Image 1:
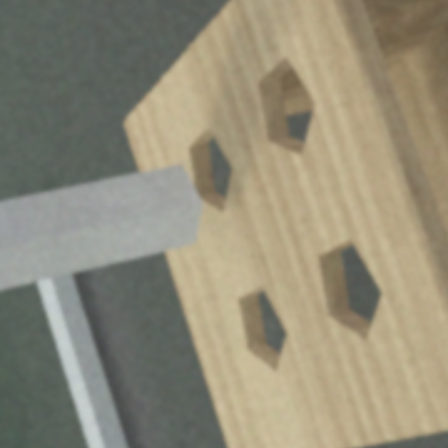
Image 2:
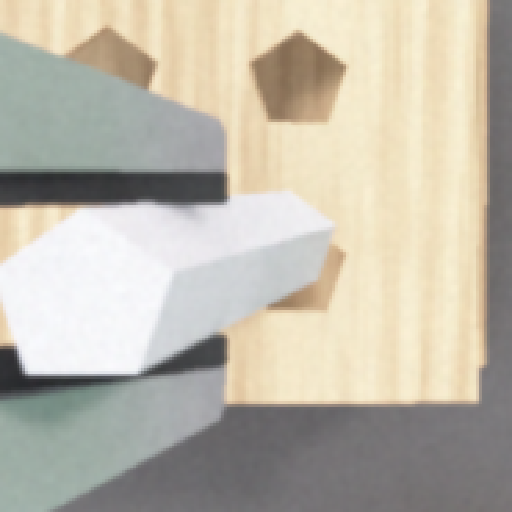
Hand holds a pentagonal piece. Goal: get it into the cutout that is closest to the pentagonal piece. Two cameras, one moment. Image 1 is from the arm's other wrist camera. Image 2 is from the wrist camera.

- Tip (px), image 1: (182, 203)
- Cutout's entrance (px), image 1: (209, 170)
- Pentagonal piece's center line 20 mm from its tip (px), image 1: (33, 237)
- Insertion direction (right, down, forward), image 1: [0.92, -0.22, 0.33]
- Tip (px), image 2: (288, 239)
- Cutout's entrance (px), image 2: (296, 269)
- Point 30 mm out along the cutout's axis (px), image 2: (250, 288)
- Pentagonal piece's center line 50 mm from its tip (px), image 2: (193, 267)
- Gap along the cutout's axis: 5 mm
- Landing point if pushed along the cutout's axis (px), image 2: (295, 237)
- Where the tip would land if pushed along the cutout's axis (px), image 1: (218, 196)
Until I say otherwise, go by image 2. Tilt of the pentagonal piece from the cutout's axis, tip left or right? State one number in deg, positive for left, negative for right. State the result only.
0
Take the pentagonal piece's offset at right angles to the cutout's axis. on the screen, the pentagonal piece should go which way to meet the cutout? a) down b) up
a
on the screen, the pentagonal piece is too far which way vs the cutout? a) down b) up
b
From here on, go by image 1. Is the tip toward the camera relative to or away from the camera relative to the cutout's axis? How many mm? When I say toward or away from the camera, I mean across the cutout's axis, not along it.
Toward, 1 mm
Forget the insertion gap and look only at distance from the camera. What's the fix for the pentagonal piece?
Move it away from the camera.
